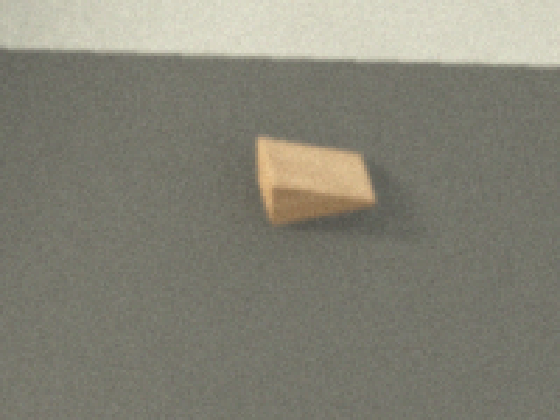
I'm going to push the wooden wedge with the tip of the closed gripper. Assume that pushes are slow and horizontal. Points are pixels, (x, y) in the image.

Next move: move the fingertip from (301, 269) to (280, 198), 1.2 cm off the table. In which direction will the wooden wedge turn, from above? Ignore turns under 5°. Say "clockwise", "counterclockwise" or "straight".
clockwise
